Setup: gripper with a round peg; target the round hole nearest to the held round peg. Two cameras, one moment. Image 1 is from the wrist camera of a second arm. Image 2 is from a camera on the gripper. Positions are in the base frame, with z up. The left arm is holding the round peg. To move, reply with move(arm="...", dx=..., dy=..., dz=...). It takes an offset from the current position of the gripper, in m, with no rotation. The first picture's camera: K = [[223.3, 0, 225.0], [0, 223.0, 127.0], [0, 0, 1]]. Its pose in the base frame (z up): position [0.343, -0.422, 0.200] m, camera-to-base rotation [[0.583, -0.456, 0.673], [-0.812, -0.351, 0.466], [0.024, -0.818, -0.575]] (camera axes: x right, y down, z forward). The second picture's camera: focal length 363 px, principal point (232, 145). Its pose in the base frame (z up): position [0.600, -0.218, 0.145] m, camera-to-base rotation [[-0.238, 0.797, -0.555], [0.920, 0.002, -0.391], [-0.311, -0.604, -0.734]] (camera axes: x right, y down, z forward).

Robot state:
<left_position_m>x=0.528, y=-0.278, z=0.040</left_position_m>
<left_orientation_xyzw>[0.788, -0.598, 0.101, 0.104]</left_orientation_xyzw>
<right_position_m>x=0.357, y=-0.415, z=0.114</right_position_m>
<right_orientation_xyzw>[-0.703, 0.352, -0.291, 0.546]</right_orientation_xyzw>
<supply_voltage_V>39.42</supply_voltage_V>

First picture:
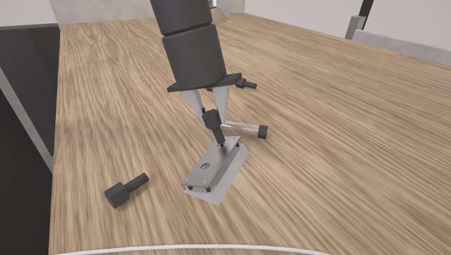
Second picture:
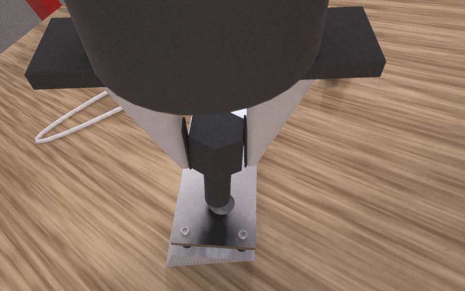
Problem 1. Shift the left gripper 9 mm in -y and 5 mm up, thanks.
move(arm="left", dx=0.000, dy=-0.009, dz=0.005)
